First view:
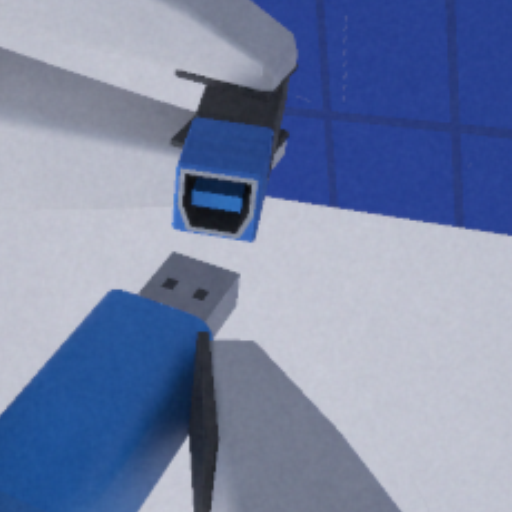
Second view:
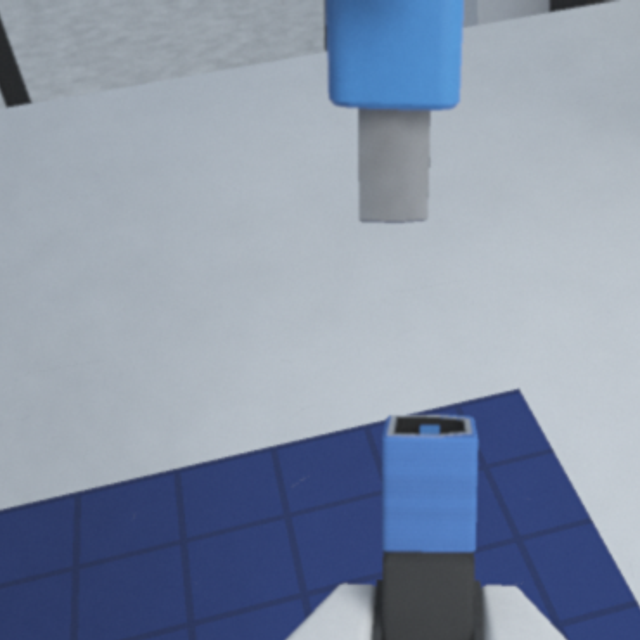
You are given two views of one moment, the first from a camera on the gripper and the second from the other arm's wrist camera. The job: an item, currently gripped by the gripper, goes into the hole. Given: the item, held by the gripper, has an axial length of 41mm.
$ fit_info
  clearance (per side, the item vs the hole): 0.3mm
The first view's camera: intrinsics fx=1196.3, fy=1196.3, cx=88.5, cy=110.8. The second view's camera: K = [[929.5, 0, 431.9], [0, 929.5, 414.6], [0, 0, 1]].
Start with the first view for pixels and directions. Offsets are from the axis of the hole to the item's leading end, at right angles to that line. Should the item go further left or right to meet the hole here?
left
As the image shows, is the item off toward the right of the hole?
Yes
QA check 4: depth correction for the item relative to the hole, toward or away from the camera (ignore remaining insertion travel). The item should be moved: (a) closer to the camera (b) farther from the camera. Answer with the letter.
b
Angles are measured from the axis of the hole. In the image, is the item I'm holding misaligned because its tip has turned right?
Yes
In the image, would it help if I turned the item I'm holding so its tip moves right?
No
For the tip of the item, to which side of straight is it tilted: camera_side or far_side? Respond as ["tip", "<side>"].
["tip", "camera_side"]
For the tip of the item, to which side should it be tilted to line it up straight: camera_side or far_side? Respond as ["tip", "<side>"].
["tip", "far_side"]
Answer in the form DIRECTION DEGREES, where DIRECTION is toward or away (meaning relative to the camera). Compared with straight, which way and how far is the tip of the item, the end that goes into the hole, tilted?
toward 3.0
